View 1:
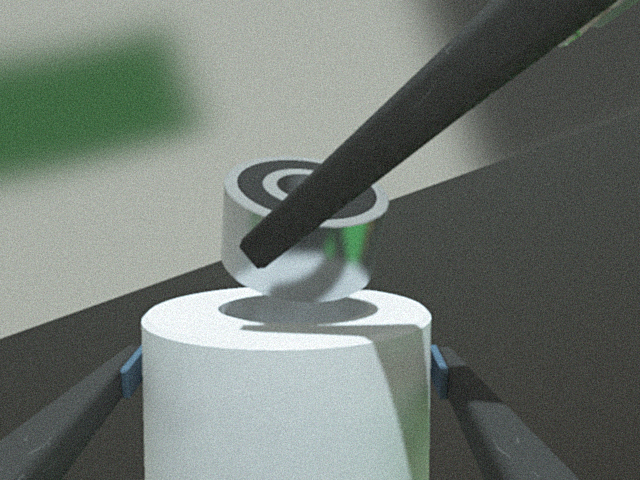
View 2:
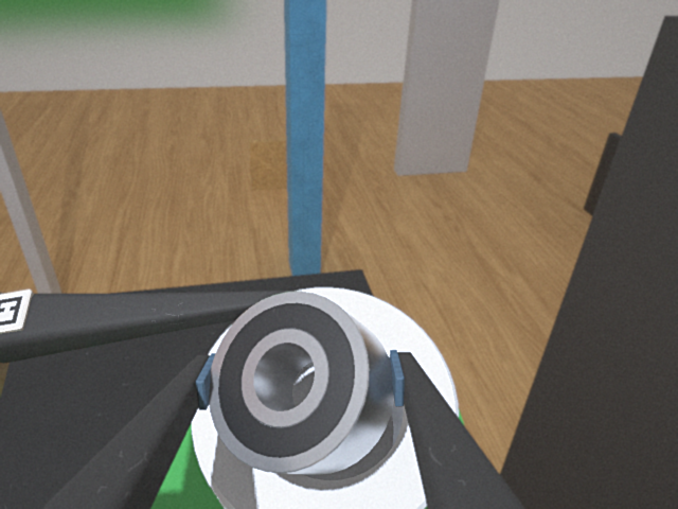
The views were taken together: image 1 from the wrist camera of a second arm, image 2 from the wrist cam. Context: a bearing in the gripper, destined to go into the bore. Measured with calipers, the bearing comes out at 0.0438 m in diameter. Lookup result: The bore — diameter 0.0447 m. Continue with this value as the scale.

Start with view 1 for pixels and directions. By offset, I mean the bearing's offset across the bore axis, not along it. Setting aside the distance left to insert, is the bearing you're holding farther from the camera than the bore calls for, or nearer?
Nearer

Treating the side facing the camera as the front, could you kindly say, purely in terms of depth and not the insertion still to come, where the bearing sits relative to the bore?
In front of it

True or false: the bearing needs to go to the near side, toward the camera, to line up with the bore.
False

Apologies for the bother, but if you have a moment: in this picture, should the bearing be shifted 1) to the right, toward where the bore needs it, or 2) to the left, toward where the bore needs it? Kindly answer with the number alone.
2

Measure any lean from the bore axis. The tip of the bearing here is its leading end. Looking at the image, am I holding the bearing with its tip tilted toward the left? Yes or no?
Yes

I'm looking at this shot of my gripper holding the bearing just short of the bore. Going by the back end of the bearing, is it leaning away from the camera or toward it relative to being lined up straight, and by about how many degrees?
Toward the camera, 27°
